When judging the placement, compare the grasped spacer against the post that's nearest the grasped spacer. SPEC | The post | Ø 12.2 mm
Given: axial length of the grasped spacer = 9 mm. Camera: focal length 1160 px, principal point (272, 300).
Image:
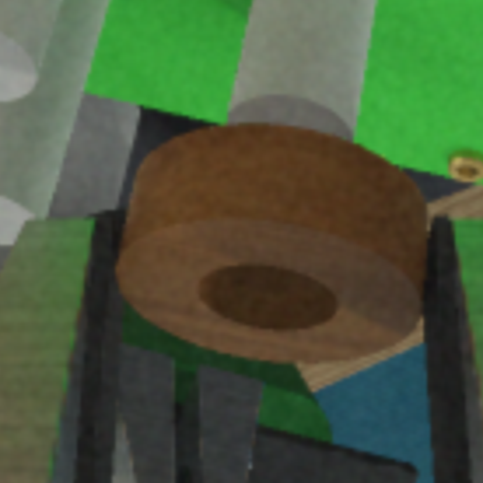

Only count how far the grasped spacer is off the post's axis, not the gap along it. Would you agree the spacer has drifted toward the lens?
No

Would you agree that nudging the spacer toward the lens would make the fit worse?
No

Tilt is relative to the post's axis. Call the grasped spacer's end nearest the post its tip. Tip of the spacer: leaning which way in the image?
Left

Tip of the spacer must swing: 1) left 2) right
2
